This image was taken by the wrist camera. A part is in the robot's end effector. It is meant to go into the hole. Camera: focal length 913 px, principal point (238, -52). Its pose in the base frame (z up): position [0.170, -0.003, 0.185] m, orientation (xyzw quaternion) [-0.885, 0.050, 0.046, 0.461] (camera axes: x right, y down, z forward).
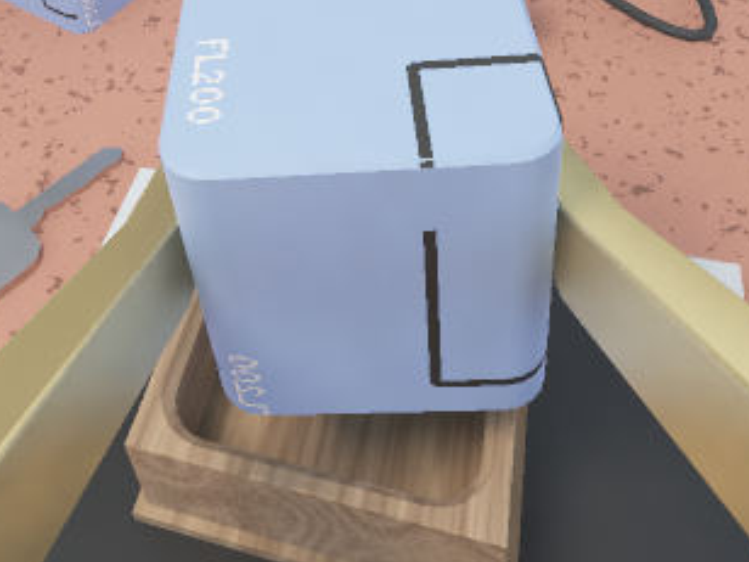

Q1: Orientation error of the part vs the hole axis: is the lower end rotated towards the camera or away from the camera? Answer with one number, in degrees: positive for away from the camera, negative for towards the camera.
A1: -1
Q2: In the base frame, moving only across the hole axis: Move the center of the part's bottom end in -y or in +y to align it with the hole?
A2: -y
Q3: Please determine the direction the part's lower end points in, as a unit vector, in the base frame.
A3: [0.01, -0.02, -1.00]
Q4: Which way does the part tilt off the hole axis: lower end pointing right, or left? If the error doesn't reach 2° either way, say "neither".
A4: neither
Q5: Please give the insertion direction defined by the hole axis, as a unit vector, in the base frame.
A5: [0.00, 0.00, -1.00]
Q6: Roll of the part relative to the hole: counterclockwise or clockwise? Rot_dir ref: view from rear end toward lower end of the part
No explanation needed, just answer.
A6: Counterclockwise
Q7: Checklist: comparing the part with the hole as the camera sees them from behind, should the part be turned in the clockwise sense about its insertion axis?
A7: Yes
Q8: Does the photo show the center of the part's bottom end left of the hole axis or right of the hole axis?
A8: Right
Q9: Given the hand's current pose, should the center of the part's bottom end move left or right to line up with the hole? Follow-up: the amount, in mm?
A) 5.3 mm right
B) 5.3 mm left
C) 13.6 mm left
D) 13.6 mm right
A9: B
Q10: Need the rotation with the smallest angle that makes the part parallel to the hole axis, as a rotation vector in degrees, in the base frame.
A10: [1, 1, 0]
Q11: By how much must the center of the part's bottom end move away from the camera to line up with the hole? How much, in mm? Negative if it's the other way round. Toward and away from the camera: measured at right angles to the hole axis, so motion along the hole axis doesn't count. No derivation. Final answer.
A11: -1.5
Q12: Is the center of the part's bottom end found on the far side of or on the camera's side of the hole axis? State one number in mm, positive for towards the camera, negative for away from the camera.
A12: -1.5
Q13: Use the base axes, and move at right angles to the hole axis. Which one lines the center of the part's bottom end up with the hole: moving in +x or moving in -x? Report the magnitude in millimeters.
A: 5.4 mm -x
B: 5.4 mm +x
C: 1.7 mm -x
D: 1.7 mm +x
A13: A
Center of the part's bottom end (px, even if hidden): (371, 273)
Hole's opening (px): (343, 317)
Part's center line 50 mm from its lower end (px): (349, 42)
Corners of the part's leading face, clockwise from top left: (240, 173), (490, 159), (547, 406), (224, 414)
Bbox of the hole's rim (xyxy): [160, 184, 503, 504]
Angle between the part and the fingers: 67°
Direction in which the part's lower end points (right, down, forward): [0.14, 0.82, 0.55]
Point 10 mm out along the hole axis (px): (340, 281)
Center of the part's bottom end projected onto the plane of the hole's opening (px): (374, 307)
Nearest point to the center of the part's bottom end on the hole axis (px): (340, 282)
